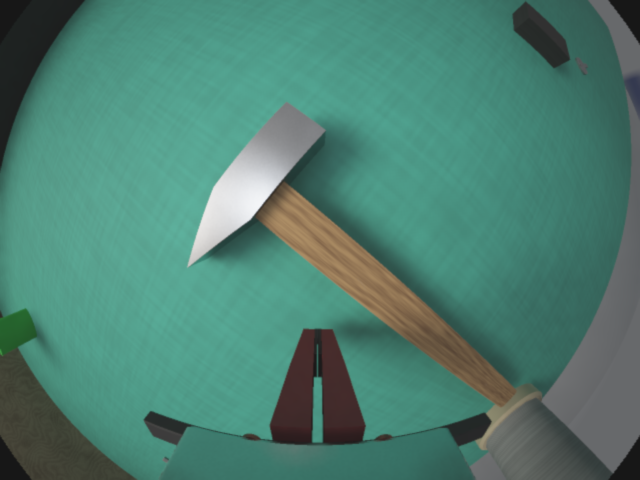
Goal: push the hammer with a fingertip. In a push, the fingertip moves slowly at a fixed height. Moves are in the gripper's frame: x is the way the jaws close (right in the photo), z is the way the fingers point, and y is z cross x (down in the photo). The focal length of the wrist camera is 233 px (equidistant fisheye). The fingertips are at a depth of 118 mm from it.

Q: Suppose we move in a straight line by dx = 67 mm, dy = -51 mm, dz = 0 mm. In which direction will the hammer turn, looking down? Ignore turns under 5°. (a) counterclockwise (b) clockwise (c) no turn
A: a

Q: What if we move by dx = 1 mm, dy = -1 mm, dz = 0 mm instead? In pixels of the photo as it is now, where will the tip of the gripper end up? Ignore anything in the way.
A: (320, 337)
